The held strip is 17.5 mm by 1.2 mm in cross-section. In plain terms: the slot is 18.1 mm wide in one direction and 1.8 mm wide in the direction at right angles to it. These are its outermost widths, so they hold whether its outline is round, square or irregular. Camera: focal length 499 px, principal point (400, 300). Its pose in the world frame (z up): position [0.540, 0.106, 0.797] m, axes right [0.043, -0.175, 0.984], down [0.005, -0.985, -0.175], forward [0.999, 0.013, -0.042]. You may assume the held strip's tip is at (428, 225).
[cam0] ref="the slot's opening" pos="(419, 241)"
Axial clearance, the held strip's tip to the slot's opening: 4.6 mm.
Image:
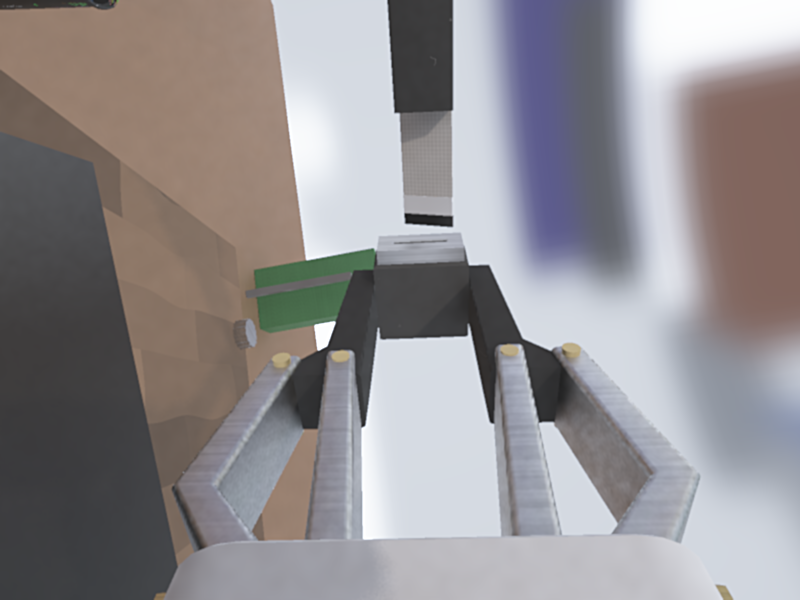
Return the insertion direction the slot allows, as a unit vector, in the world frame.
[0.51, -0.85, -0.12]
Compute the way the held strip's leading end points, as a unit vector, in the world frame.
[0.41, -0.90, -0.12]
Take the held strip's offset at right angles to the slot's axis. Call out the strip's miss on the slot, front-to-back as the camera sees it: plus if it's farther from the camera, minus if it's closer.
+2.6 mm
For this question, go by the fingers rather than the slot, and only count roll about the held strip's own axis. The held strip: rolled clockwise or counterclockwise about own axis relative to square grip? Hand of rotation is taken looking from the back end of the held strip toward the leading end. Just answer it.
Clockwise
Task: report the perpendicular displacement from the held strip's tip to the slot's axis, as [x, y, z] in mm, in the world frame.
[-2.2, -0.9, -3.3]
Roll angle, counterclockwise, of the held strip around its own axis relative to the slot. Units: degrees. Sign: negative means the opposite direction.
-23.4
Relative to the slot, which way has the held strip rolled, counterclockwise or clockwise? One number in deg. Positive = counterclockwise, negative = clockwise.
-23.4
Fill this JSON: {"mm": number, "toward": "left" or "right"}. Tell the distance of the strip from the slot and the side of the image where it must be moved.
{"mm": 3.1, "toward": "left"}
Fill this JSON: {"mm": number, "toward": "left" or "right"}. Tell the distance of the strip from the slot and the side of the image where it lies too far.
{"mm": 3.1, "toward": "right"}
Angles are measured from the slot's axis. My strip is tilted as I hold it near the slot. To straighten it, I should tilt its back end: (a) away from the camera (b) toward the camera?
b
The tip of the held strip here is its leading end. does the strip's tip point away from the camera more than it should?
no
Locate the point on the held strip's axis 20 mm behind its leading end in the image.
(426, 165)
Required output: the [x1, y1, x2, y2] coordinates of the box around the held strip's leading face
[404, 223, 453, 227]
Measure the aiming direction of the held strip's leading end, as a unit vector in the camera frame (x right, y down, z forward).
[0.05, 0.91, 0.41]
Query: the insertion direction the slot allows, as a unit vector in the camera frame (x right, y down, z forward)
[0.06, 0.86, 0.50]
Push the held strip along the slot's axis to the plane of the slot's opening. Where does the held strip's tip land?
(429, 238)
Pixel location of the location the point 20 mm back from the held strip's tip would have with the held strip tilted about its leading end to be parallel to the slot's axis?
(426, 166)
